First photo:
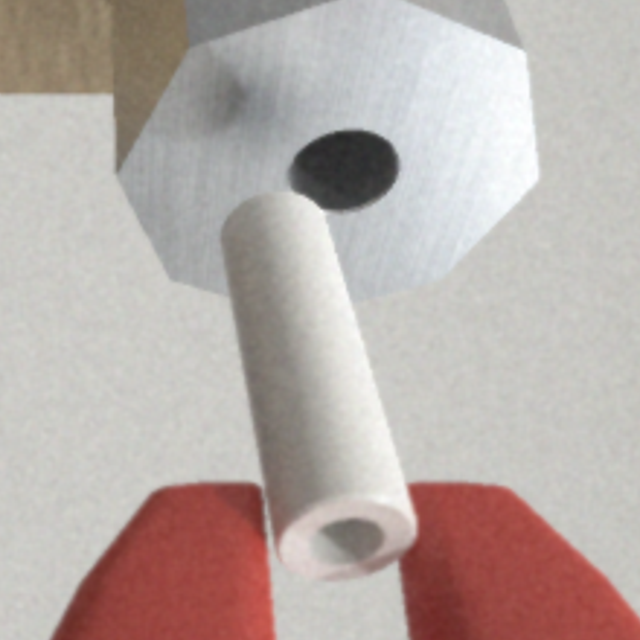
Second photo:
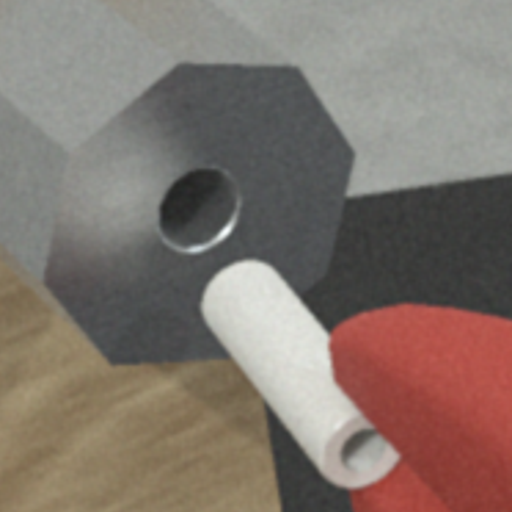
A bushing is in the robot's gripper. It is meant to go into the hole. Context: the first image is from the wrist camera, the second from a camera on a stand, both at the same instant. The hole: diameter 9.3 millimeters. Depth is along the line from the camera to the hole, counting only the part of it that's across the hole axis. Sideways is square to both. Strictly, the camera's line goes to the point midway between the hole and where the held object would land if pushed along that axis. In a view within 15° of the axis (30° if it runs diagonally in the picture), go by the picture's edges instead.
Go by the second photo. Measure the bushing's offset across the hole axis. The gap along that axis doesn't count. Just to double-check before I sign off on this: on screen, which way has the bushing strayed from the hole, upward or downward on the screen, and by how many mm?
Downward, 4.1 mm
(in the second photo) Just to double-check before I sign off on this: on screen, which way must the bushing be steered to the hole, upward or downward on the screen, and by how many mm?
Upward, 4.1 mm
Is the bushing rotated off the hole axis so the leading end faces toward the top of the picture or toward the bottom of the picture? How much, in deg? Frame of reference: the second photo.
6.0 deg up
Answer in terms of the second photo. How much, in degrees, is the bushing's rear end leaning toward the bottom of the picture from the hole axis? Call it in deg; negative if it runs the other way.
6.0
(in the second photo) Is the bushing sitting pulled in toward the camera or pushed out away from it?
Pushed out away from the camera, 5.7 mm.
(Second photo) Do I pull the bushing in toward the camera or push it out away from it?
Pull it in toward the camera, 5.7 mm.
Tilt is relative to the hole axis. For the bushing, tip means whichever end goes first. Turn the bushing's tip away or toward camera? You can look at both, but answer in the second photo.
toward
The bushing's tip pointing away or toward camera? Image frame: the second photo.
away
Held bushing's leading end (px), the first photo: (273, 235)
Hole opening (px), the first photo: (342, 174)
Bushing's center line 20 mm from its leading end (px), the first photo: (315, 414)
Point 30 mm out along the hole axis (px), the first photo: (404, 466)
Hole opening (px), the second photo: (199, 209)
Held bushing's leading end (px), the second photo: (242, 299)
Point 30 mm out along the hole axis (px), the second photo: (351, 338)
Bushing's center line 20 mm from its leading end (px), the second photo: (318, 394)
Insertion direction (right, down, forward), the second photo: [-0.64, -0.43, 0.64]
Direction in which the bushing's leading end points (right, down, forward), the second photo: [-0.53, -0.46, 0.72]
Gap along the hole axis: 7.9 mm
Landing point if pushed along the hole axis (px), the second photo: (205, 266)
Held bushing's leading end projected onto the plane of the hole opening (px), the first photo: (263, 169)
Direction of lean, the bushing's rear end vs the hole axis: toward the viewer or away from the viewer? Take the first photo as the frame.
Toward
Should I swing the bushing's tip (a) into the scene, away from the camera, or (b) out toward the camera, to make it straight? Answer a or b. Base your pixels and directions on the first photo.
b
